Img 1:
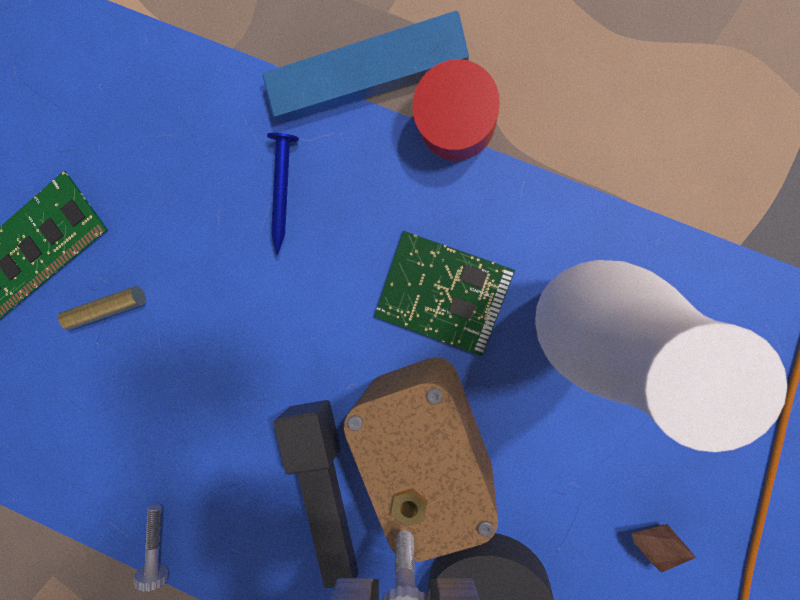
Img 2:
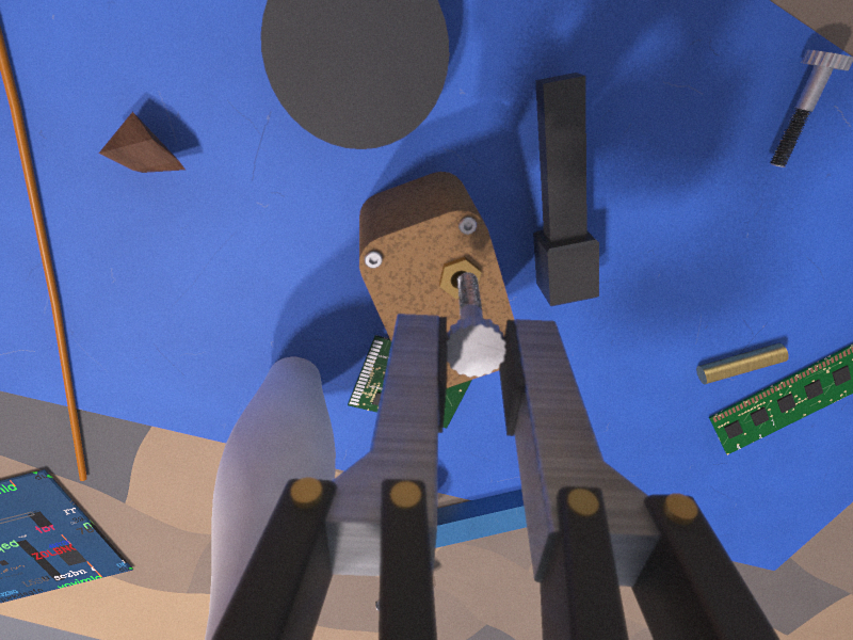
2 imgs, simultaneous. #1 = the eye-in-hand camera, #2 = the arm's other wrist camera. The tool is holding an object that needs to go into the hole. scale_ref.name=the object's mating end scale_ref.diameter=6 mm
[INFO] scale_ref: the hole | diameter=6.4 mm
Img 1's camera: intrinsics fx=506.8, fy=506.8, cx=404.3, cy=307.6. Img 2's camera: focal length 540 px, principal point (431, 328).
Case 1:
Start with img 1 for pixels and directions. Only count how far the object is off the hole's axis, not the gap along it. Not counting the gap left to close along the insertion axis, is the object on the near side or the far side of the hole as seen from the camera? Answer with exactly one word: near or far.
far
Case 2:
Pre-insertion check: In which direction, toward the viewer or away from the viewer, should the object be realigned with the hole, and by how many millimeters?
Toward the viewer, 5 mm
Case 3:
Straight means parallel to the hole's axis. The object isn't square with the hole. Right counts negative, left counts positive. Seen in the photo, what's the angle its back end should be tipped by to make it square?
7°
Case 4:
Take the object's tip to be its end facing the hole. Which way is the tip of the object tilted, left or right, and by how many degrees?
Left, 7 degrees
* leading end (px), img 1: (404, 538)
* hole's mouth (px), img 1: (408, 509)
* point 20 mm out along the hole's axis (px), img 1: (401, 541)
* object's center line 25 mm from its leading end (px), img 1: (404, 588)
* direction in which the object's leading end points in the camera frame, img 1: [0.00, -0.13, 0.99]
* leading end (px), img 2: (467, 281)
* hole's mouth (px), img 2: (460, 279)
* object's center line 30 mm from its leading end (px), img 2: (473, 334)
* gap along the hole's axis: 0.010 m
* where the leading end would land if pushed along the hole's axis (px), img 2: (462, 266)
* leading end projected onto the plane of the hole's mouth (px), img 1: (408, 521)
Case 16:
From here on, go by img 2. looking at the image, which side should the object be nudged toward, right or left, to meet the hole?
left
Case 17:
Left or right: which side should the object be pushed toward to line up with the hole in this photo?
left
